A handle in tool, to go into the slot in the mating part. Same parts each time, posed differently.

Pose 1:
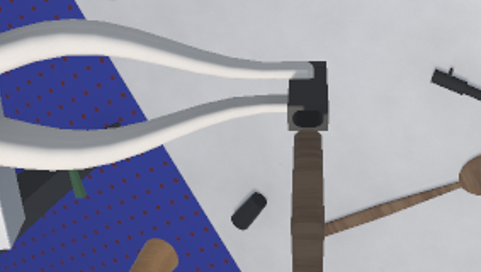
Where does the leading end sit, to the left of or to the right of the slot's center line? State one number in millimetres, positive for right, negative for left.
0.0

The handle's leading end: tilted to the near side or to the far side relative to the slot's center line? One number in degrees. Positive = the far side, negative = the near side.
0.0
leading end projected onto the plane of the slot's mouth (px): (308, 118)
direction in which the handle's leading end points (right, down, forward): [0.00, -0.64, 0.77]

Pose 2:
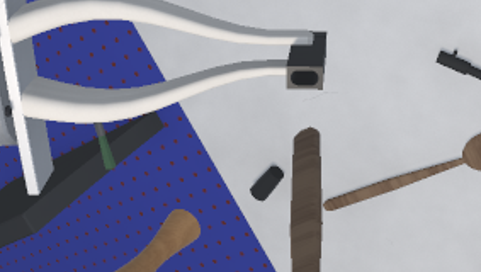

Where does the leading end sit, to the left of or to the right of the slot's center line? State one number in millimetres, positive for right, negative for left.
3.5
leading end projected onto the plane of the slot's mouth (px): (314, 76)
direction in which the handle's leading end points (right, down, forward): [0.00, -0.64, 0.77]

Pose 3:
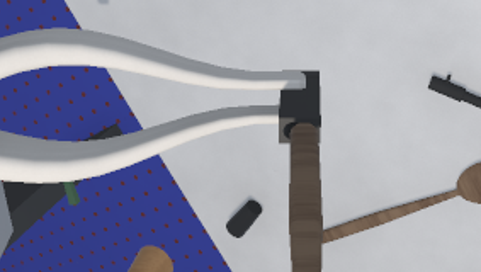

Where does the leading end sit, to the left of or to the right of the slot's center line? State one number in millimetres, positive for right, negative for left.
1.5

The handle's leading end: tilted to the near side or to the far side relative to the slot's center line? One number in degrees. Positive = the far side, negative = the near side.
-1.2
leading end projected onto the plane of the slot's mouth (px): (304, 125)
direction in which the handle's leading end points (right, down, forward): [-0.02, -0.66, 0.75]

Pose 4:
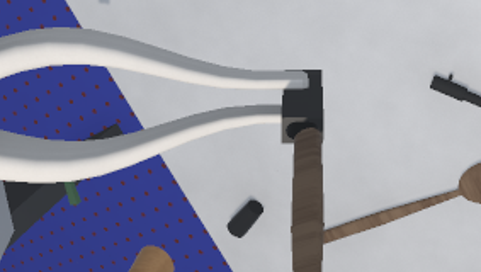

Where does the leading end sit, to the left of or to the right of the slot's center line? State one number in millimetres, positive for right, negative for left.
1.8

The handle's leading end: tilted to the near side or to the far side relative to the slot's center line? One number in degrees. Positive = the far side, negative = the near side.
0.0
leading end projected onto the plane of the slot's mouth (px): (307, 132)
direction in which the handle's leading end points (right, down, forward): [0.00, -0.64, 0.77]

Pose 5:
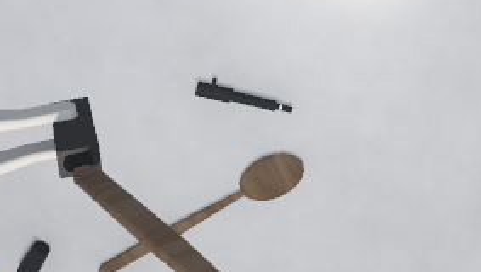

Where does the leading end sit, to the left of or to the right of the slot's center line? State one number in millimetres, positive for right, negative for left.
0.0

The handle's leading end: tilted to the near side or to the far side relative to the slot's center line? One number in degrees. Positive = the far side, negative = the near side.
0.4
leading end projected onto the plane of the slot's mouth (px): (80, 166)
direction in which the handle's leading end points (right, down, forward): [-0.62, -0.49, 0.62]
